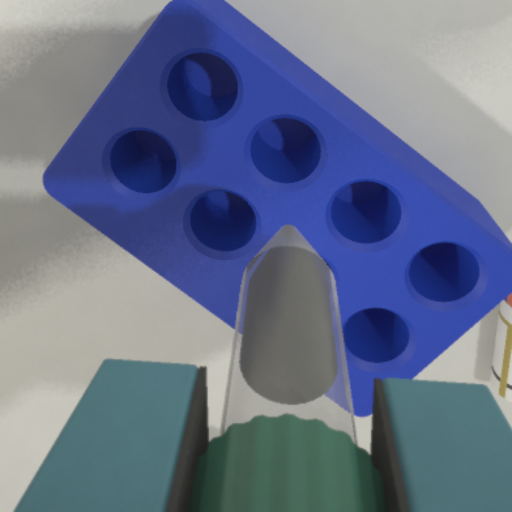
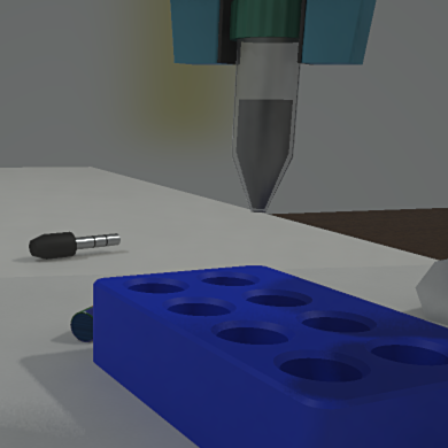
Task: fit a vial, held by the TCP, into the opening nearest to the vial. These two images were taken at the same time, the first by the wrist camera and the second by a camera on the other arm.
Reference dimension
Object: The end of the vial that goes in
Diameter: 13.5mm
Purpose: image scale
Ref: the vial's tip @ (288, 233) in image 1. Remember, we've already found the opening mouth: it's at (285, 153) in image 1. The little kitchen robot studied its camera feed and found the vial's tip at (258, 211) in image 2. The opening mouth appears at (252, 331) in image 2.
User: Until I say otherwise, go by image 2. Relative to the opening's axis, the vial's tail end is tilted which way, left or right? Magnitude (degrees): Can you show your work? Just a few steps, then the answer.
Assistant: Tip at (258, 211)
30 mm back along its center line: (267, 69)
If it were straight, that would be at (268, 69)
The difference has a component of 1.0 px left
At about 4.78 px/mm, that's 1.0 / 4.78 = 0.2 mm
Its tail end leans asin(0.2 / 30) = 0° that way
Answer: 0 deg
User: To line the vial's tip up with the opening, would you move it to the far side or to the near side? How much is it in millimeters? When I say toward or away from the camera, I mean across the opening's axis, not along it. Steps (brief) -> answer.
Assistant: Image 2: tip at (258, 211), opening at (252, 331)
Image 1: tip at (288, 233), opening at (285, 153)
Let g be the gap along the axis, d the offset away from image 2's camera, and s the offset to the right in image 2
s ≈ -0.7 mm
In image 2 it looks 27.0 mm out along the axis: 0.96 g + 0.29 d = 27.0
In image 1 it looks 13.1 mm out along the axis: 0.44 g + 0.85 d + 0.27 s = 13.1
Solving: g = 27.7 mm, d = 1.3 mm
Answer: Near side, 1.3 mm
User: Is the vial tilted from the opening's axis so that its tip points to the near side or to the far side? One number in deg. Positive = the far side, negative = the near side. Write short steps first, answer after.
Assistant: If it were straight, the vial would be seen about 82° from end-on
It's seen about 83° from end-on
Its tail end leans 83 - 82 = 1° to the far side, so its tip points to the near side
Answer: -1
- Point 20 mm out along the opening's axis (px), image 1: (283, 202)
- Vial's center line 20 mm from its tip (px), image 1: (288, 335)
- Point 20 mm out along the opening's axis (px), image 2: (259, 247)
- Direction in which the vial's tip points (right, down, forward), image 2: [-0.02, 0.95, 0.31]
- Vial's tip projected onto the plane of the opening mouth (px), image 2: (249, 330)
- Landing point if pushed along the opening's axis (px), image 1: (289, 157)
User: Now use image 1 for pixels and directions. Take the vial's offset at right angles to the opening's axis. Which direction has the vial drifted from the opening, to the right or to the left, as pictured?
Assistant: It has drifted to the right.
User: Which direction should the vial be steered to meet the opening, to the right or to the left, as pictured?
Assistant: It should be steered to the left.
